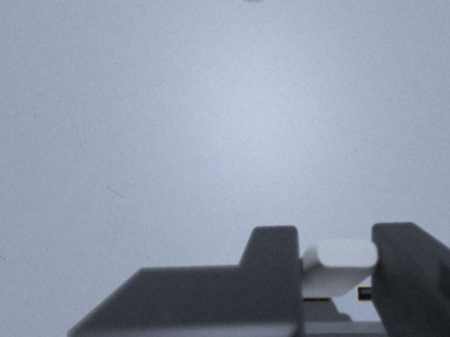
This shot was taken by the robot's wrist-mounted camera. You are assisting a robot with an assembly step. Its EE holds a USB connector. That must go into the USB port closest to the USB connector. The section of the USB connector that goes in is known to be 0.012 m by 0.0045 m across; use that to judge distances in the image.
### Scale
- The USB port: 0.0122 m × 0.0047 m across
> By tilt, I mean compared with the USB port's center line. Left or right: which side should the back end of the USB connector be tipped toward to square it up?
Left
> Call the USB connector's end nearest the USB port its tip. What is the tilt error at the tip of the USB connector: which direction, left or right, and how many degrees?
Left, 11.0°
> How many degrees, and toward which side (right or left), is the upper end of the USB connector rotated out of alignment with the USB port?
11.0° to the right
